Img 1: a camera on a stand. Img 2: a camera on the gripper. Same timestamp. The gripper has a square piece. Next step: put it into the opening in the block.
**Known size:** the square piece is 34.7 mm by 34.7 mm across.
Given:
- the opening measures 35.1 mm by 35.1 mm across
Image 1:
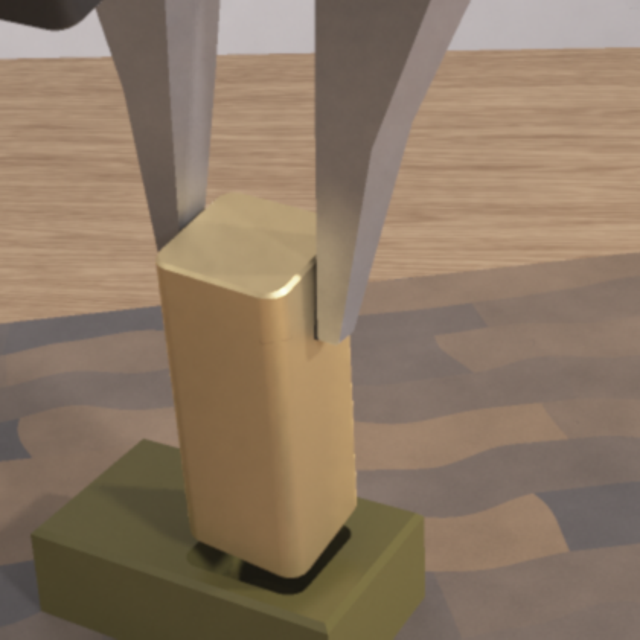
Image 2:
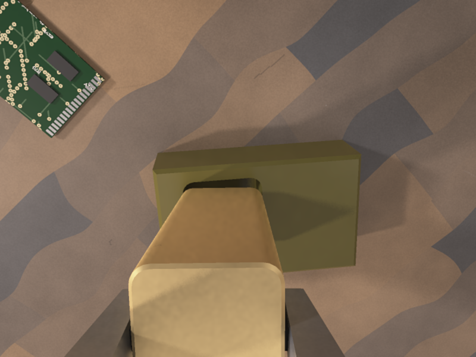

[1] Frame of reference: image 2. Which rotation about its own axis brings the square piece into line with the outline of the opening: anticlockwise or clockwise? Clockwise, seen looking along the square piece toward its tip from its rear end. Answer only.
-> Anticlockwise
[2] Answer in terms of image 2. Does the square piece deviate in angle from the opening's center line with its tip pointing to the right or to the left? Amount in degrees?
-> 4° right
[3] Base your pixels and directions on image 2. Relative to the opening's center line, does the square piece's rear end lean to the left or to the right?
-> Left
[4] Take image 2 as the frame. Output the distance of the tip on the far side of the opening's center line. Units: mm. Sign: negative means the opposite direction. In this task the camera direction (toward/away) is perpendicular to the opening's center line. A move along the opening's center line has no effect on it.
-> 0.8
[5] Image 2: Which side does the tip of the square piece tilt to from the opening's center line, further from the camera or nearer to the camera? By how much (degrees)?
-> 11° further
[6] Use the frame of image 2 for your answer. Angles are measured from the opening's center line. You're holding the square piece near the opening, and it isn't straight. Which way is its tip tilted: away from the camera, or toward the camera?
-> away
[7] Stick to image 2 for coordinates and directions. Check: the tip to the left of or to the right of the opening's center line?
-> Left
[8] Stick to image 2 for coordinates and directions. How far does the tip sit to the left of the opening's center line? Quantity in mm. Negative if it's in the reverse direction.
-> 1.4
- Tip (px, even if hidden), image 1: (273, 517)
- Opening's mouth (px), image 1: (269, 545)
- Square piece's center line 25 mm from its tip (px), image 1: (267, 447)
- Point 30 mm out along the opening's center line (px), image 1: (263, 447)
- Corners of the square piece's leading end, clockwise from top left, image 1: (252, 459), (359, 500), (297, 582), (187, 535)
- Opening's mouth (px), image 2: (224, 216)
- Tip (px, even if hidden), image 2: (222, 226)
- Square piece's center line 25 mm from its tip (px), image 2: (220, 245)
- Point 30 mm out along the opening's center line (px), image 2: (229, 249)
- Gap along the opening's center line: 8.4 mm
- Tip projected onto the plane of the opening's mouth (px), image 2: (221, 218)
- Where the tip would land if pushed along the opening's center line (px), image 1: (275, 544)
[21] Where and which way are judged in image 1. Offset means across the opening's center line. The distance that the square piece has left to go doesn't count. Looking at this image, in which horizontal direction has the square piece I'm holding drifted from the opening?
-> To the right.
